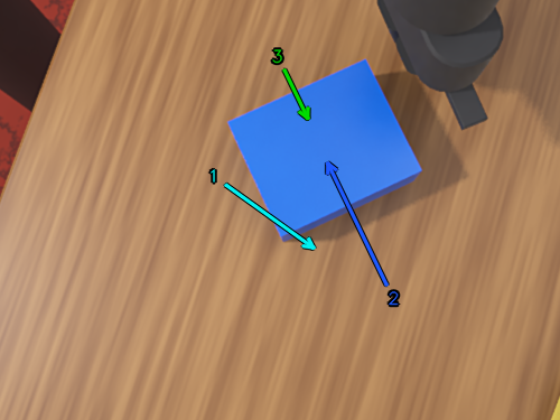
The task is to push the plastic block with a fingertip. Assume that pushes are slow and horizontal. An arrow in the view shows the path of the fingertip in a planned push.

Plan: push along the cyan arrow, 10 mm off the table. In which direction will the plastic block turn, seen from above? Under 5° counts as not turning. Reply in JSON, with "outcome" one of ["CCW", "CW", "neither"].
{"outcome": "CCW"}
